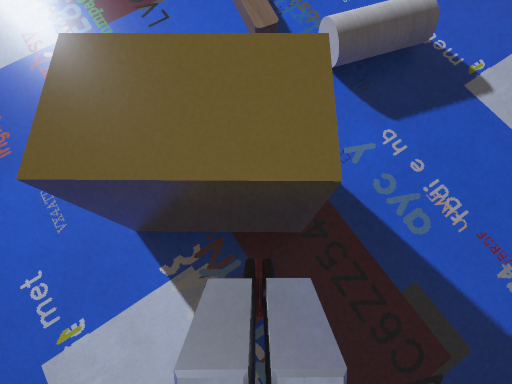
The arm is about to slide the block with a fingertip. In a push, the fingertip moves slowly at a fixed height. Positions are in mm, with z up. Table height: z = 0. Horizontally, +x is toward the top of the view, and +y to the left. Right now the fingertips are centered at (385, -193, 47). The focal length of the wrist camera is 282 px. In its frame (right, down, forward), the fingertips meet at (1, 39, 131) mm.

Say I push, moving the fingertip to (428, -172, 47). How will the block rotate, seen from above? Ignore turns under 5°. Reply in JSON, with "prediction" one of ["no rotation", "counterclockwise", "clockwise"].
{"prediction": "no rotation"}

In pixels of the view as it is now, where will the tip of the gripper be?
(218, 187)

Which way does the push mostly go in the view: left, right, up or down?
up

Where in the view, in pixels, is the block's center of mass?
(208, 156)

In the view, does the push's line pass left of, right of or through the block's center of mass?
Through it
